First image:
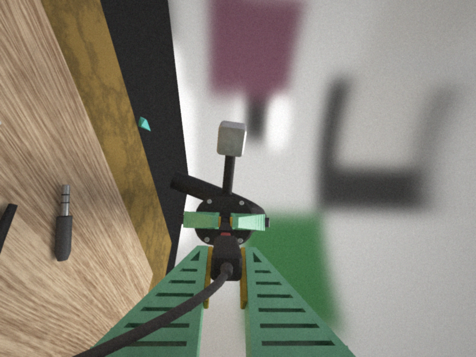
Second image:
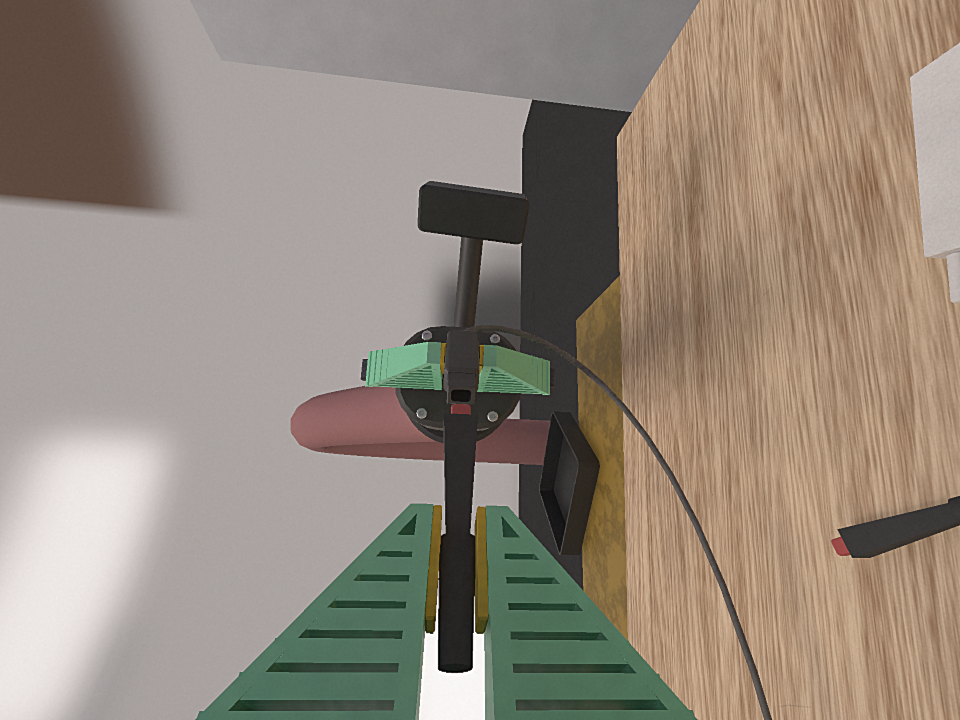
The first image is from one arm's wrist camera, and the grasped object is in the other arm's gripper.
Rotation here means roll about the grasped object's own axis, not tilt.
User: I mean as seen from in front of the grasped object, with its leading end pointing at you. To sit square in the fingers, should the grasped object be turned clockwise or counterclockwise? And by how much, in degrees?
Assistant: 0°
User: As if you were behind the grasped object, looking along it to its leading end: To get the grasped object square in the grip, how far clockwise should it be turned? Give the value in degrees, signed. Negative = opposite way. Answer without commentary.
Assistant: 0
